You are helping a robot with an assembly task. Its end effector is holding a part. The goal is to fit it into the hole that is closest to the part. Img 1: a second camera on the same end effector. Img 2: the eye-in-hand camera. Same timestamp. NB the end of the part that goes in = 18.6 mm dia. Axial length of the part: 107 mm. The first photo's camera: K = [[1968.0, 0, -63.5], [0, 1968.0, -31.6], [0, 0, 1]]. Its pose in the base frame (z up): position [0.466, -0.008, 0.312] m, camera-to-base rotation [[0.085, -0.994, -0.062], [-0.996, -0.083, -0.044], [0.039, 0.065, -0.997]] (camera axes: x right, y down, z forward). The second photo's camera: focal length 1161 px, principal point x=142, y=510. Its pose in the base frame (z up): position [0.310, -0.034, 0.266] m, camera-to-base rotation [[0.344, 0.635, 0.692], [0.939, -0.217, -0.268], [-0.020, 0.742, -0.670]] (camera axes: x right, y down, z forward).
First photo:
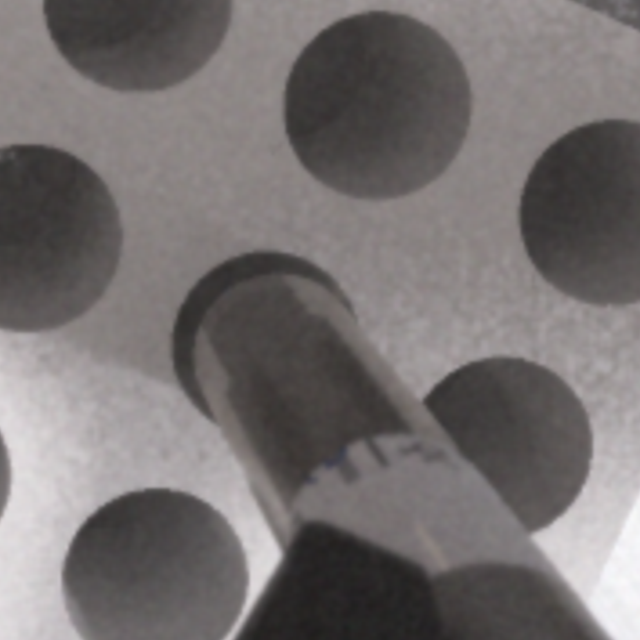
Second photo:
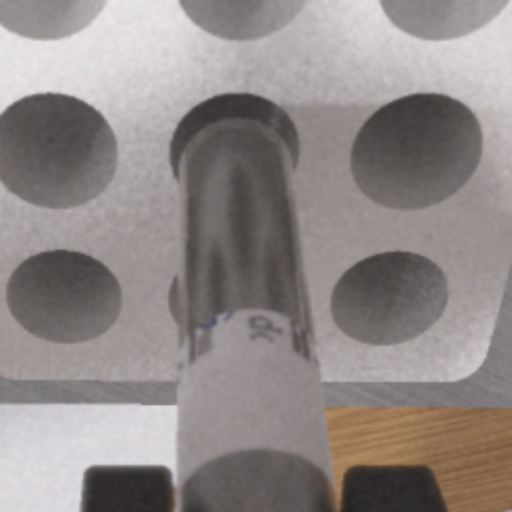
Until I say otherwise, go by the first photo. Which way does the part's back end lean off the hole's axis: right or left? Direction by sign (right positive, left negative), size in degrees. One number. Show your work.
Leading end at x=274, y=351
50 mm back along its center line: x=384, y=524
If it were straight, that would be at x=393, y=498
The difference has a component of 8.3 px left
At about 11.26 px/mm, that's 8.3 / 11.26 = 0.7 mm
Its back end leans asin(0.7 / 50) = 1° that way, so its leading end points right
So: -1
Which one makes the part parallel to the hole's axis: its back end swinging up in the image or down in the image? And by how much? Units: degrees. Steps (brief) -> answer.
Leading end at x=274, y=351
50 mm back along its center line: x=384, y=524
If it were straight, that would be at x=393, y=498
The difference has a component of 26.2 px down in the image
At about 11.14 px/mm, that's 26.2 / 11.14 = 2.4 mm
Its back end leans asin(2.4 / 50) = 3° that way, so its leading end points up in the image
So: 3° up
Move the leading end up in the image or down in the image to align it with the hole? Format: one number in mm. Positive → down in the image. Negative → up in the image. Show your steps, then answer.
Leading end at x=274, y=351, hole at x=265, y=344
Gap along the axis ≈ 4.0 mm
Pushed straight in, it lands at x=266, y=342
Its miss has a component of 2.3 px up in the image
Scale that way ≈ 8.55 px/mm
Offset = 2.3 / 8.55 = 0.3 mm
So: 0.3
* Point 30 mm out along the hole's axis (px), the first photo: x=327, y=421
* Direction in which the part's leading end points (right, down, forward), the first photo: [-0.02, -0.11, 0.99]
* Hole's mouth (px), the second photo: x=234, y=153
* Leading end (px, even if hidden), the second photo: x=235, y=167
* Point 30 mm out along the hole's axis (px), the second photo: x=241, y=260
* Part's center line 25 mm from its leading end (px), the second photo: x=240, y=251
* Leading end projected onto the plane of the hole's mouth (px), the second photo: x=234, y=155
